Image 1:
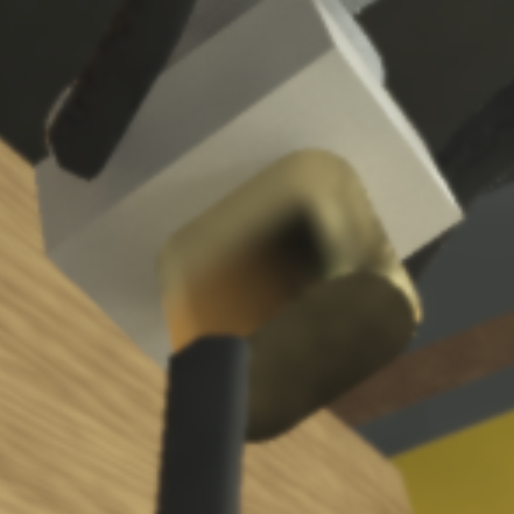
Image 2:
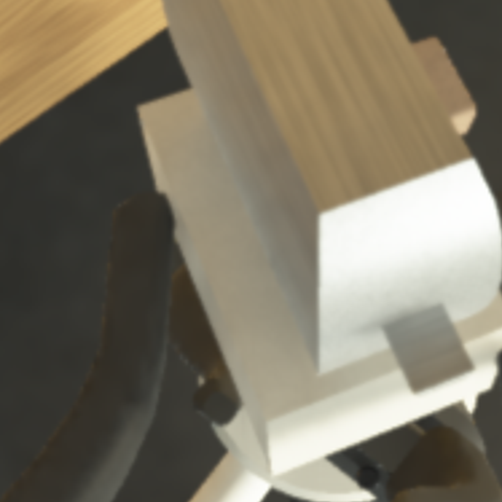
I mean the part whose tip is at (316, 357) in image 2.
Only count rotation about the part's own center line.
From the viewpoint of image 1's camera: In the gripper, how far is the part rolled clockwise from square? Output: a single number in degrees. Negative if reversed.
23

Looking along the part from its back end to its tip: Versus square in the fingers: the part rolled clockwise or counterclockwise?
counterclockwise

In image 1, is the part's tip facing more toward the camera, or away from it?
toward
